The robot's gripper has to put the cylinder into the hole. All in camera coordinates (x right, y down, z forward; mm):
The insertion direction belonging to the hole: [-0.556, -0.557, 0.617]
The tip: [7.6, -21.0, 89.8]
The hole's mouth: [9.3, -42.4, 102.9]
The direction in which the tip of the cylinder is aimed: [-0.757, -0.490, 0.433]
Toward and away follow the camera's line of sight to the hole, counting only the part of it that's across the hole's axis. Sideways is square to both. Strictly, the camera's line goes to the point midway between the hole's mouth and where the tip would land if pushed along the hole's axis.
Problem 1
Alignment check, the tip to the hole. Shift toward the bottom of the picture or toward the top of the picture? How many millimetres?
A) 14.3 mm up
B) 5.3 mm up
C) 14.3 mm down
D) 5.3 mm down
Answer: A
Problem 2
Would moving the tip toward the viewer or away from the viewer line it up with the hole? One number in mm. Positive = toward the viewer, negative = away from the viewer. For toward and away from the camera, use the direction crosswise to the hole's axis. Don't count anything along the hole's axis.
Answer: -8.1
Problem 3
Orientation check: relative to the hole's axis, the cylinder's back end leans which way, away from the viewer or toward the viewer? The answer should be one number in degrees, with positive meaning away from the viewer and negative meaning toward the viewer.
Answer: 15
